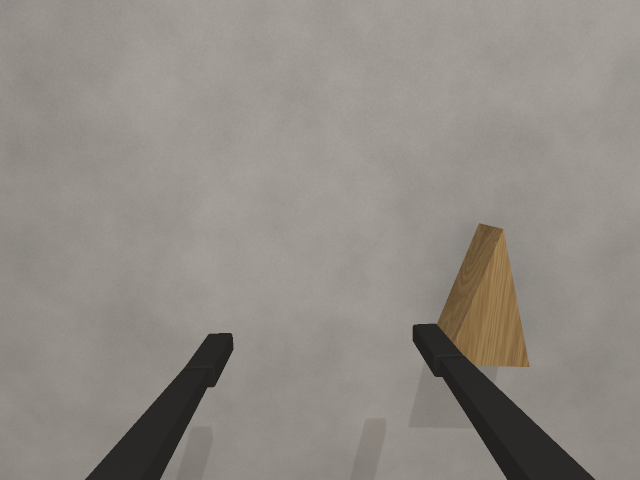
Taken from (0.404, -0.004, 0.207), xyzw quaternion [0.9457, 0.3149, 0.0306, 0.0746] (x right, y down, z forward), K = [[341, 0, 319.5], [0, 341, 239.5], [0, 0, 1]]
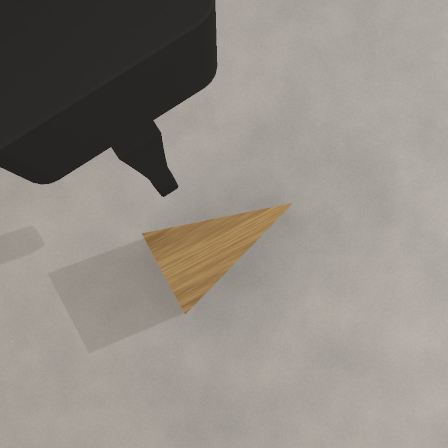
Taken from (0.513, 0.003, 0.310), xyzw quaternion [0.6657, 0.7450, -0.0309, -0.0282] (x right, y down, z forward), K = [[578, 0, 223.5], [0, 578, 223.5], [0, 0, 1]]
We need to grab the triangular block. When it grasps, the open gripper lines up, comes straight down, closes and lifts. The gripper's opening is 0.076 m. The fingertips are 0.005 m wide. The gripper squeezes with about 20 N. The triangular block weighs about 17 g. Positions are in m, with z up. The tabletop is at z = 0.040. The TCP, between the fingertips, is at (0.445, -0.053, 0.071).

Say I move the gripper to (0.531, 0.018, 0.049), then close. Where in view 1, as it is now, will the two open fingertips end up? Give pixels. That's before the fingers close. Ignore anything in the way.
(474, 309) and (630, 302)

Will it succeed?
No
